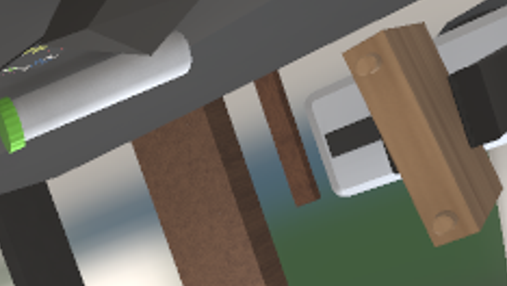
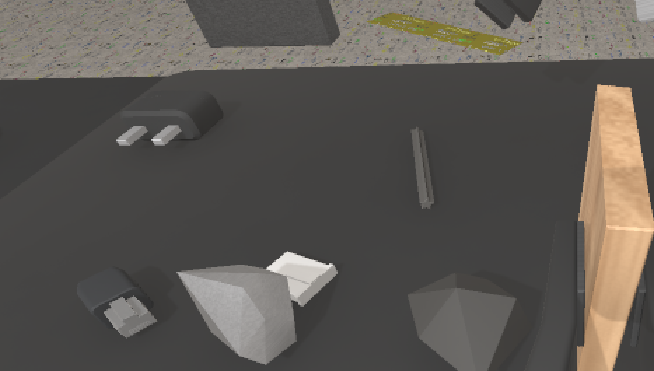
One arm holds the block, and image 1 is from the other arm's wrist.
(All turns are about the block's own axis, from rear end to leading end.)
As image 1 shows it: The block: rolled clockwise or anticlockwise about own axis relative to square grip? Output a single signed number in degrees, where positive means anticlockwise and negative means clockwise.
5.8
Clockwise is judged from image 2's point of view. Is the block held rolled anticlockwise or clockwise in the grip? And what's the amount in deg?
5.8 degrees clockwise
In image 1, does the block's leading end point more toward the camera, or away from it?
toward
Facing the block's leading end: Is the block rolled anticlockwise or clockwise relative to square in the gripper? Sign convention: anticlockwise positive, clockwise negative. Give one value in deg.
5.8
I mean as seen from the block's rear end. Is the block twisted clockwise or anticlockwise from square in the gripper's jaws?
clockwise
